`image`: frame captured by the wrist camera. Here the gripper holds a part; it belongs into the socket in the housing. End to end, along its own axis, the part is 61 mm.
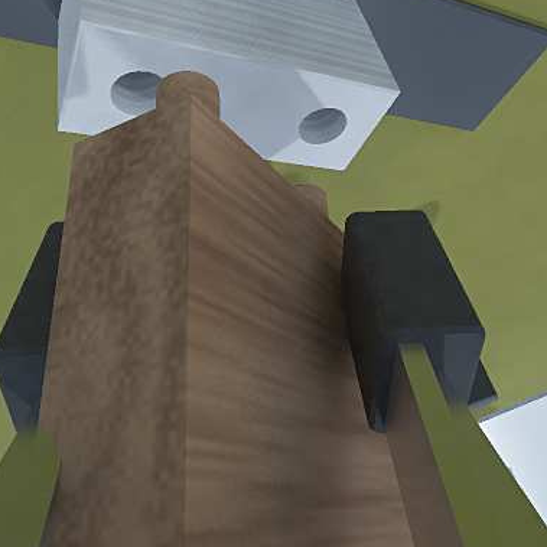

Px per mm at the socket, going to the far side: 4.8
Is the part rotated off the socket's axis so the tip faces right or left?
Right
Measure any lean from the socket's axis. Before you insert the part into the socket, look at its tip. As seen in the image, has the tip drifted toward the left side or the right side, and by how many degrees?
The right side, 10 degrees
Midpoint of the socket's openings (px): (238, 111)
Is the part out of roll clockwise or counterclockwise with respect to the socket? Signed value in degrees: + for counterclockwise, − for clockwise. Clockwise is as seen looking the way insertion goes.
-36
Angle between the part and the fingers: 28°
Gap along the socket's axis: 11 mm
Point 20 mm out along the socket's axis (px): (265, 216)
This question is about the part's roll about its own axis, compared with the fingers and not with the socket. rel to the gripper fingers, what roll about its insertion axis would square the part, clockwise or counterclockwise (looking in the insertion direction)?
clockwise
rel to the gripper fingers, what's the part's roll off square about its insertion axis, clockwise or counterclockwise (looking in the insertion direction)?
counterclockwise
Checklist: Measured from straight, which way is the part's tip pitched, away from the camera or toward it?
The tip is pitched 7° toward the camera.
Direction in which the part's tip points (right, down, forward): [-0.07, -0.88, 0.48]
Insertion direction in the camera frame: [-0.22, -0.79, 0.58]
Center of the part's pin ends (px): (254, 148)
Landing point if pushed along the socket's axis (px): (240, 95)
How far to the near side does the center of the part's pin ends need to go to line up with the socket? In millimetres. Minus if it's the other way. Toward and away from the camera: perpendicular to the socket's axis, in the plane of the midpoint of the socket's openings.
-3
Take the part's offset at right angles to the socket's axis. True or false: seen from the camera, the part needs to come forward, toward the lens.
False
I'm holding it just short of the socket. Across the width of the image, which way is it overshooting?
To the right.
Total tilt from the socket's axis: 12°
